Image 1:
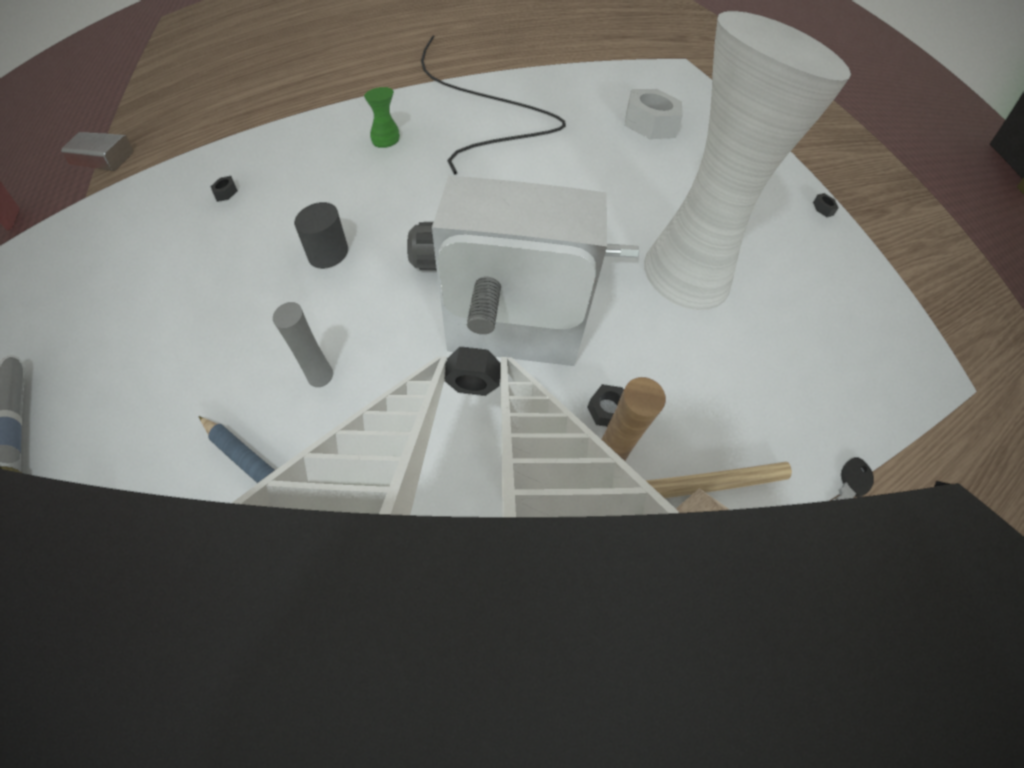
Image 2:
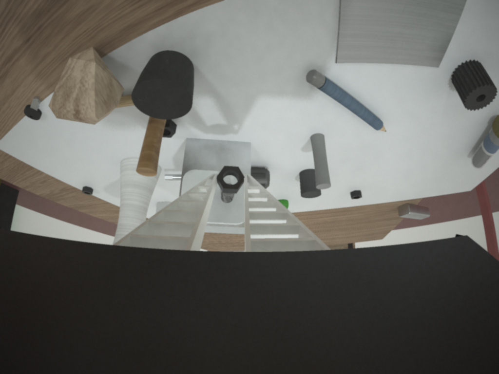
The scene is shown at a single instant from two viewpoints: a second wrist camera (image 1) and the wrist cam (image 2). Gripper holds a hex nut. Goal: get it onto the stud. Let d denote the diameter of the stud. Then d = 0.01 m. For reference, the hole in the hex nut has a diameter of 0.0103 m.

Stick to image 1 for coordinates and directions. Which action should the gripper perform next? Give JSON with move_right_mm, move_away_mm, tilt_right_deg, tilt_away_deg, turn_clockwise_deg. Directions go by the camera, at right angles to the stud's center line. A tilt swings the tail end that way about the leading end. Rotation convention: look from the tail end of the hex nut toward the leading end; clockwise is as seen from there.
{"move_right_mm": -0.1, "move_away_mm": 0.0, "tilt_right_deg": 0, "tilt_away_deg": 0, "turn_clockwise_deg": 0}

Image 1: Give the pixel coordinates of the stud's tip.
(480, 327)

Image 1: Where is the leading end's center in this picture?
(474, 360)

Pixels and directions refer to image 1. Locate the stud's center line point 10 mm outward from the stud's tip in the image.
(476, 351)

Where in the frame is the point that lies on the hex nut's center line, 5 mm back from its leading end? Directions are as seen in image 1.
(472, 373)

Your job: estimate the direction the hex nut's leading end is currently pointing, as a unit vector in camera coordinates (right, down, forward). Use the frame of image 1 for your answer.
[0.11, -0.87, 0.48]

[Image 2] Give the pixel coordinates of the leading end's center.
(230, 182)

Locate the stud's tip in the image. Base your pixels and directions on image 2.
(228, 189)

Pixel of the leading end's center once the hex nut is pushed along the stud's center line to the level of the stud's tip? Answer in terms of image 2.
(228, 189)

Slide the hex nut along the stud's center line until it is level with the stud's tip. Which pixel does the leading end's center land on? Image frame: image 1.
(480, 327)

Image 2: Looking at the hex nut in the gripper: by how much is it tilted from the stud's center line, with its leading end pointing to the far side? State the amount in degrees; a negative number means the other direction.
0
